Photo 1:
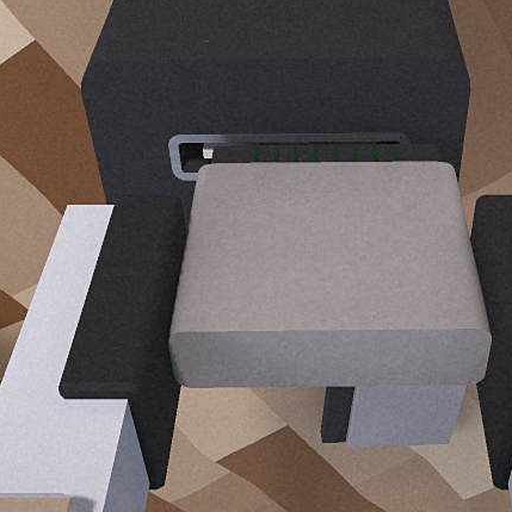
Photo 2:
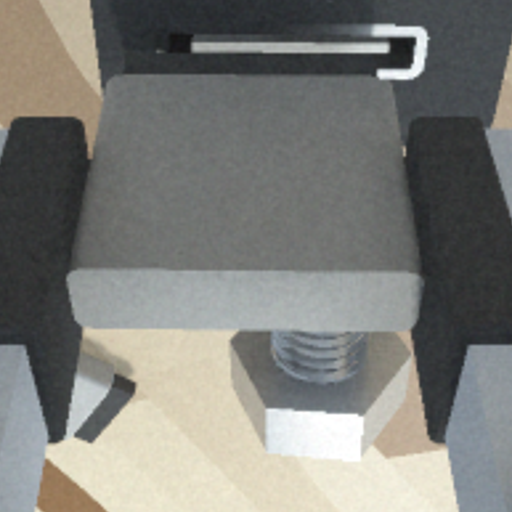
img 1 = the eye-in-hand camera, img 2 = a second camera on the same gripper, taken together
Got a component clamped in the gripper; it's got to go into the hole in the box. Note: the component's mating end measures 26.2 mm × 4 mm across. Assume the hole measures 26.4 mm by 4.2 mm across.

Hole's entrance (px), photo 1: (290, 157)
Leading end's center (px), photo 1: (325, 158)
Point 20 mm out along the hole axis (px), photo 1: (286, 266)
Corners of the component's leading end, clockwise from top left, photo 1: (213, 144), (438, 142), (435, 171), (216, 173)
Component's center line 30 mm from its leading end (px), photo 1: (329, 337)
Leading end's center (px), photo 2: (249, 68)
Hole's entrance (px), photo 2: (290, 51)
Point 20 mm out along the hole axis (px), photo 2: (294, 172)
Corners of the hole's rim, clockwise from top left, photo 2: (165, 33), (417, 35), (412, 69), (167, 67)
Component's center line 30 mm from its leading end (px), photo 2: (245, 276)
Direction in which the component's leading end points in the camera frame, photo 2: [0.01, -0.71, 0.70]
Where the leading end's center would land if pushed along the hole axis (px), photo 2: (250, 59)
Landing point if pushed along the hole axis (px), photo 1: (325, 149)
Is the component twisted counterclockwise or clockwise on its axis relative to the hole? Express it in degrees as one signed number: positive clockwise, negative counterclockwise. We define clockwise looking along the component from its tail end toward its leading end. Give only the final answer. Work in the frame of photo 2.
0
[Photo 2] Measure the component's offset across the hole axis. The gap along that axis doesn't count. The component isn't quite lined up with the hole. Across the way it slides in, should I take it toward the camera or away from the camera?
toward
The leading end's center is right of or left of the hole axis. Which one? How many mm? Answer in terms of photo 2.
Left, 4.3 mm
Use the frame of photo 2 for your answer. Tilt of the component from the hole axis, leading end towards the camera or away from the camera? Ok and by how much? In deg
Towards, 1 degree
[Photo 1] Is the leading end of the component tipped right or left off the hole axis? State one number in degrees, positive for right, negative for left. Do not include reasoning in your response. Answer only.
0
